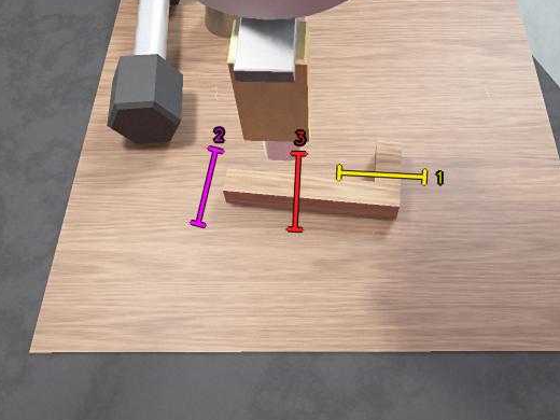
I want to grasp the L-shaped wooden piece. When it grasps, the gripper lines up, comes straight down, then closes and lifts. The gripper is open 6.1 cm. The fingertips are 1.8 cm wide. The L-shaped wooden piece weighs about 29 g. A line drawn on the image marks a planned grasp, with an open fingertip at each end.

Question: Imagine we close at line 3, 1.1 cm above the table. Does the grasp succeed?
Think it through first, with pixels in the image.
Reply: Open fingertips: [295, 229] and [298, 153]
Way in: clear.
The fingers overlap it by 0.6 cm from their tips.
Width at the pads: 1.7 cm
Once gripped, the pads press on it about 5° from head-on.
Weight: about 29 g
Center of mass: [329, 187], 2.3 cm horizontally from the middle of where it's gripped
The pads can hold that.
Answer: Yes.
